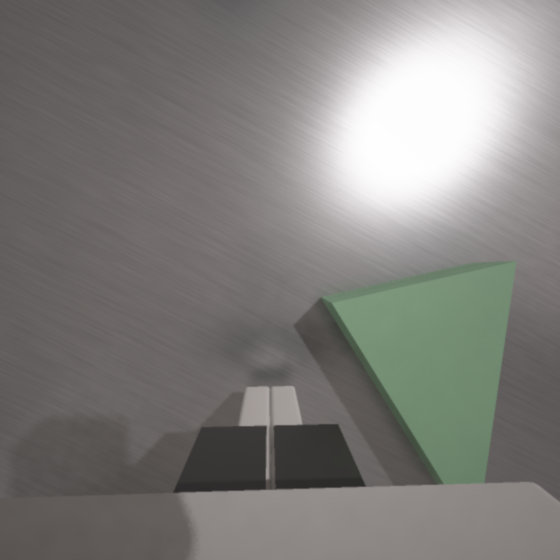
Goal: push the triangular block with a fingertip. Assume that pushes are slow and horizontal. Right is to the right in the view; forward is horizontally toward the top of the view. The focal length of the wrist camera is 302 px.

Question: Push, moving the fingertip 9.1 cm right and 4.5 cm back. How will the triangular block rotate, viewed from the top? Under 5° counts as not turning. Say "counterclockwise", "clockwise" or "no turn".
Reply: counterclockwise
